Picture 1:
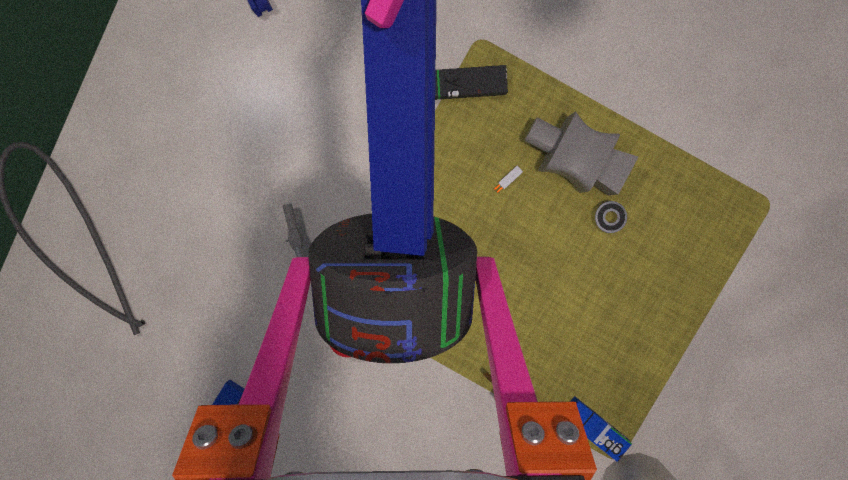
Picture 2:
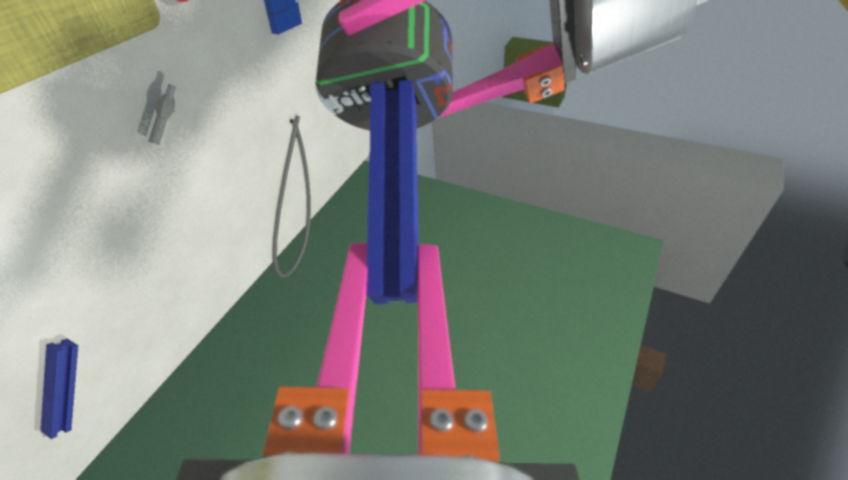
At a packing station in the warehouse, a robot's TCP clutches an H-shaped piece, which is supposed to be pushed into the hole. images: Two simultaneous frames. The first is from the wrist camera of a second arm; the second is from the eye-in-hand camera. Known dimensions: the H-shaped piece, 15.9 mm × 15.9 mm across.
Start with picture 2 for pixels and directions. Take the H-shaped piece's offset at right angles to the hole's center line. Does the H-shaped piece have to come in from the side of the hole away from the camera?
No
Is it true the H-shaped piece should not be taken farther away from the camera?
No
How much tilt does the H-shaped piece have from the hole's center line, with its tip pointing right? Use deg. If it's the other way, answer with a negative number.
-2
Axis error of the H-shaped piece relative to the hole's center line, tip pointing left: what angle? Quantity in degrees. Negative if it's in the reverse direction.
2
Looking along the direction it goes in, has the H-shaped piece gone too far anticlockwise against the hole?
No
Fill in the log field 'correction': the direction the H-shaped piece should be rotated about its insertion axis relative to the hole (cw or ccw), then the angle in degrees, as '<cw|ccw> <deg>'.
ccw 13
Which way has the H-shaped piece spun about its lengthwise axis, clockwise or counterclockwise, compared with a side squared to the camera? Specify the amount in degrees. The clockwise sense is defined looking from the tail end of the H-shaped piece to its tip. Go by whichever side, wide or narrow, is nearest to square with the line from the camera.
8° counterclockwise
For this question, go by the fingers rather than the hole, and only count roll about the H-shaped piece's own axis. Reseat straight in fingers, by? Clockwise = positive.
+7°
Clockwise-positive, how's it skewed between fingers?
-7°
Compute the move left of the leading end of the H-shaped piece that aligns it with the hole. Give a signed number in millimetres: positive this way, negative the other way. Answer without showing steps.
1.0
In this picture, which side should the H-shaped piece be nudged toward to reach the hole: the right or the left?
It should be nudged toward the left.
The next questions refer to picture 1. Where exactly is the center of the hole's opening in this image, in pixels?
(393, 245)
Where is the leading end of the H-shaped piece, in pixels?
(404, 241)
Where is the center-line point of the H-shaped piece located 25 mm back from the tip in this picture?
(403, 167)
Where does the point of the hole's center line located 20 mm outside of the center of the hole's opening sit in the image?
(393, 188)
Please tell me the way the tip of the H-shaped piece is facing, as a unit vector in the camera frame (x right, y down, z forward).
[0.00, 0.90, 0.44]
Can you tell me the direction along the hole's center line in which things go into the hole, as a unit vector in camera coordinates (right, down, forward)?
[-0.01, 0.91, 0.42]
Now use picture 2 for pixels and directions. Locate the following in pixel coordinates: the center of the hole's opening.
(391, 95)
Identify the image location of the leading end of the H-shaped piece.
(394, 94)
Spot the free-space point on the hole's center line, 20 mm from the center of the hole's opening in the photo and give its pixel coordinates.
(389, 137)
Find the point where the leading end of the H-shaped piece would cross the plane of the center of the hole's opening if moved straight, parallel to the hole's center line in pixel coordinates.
(394, 88)
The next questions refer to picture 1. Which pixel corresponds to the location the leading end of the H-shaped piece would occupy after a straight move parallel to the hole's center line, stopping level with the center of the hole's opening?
(404, 249)
